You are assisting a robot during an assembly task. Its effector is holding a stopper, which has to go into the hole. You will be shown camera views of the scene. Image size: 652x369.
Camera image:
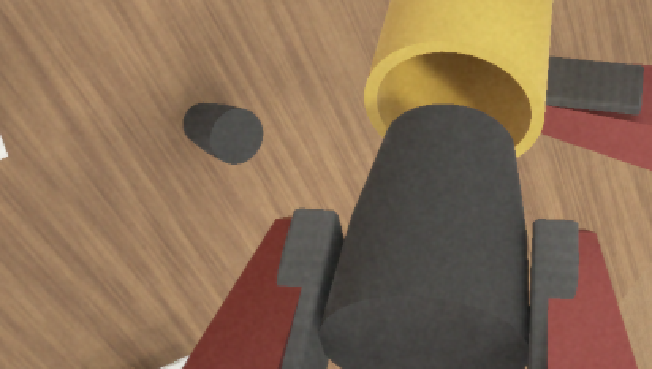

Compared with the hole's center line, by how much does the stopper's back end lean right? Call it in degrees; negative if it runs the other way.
2
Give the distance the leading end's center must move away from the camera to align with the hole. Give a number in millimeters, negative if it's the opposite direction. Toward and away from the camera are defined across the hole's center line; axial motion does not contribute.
2
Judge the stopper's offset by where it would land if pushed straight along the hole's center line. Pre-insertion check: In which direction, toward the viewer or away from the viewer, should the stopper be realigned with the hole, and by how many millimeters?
Away from the viewer, 2 mm
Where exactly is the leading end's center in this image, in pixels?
[449, 150]
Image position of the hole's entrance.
[453, 111]
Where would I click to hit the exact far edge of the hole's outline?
[445, 160]
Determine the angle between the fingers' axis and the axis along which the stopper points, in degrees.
0°
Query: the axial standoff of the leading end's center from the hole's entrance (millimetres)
11 mm
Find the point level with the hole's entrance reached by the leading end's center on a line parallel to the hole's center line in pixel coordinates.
[457, 104]
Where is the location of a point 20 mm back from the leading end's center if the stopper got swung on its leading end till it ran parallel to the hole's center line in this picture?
[433, 243]
